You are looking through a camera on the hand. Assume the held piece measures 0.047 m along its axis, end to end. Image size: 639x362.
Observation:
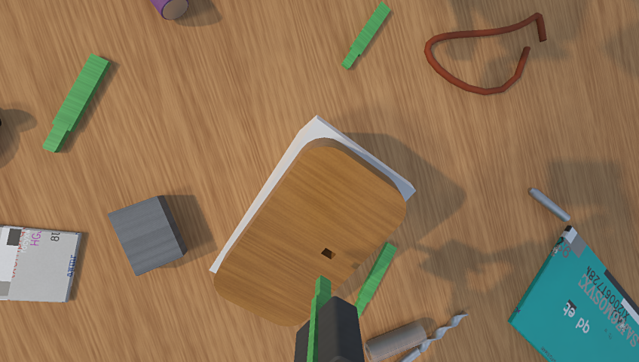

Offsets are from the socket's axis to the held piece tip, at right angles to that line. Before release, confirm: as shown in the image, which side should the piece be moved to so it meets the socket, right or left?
Right
